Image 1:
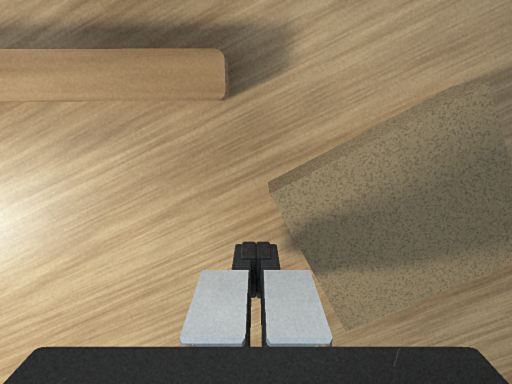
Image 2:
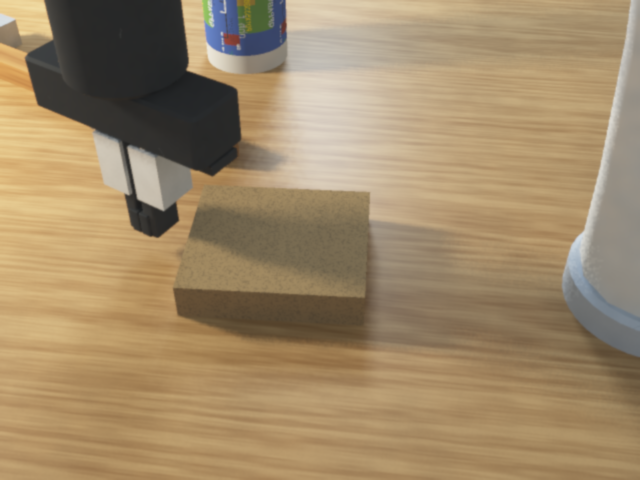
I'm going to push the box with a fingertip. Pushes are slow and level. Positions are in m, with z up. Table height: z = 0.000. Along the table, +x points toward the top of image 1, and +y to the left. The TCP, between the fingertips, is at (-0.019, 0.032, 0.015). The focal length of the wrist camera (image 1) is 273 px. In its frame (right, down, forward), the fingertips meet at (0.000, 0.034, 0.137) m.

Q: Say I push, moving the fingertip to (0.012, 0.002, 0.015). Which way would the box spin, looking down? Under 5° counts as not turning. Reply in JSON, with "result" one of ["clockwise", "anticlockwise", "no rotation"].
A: {"result": "clockwise"}

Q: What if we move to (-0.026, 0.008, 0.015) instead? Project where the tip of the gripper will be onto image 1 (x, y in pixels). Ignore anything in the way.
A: (302, 273)
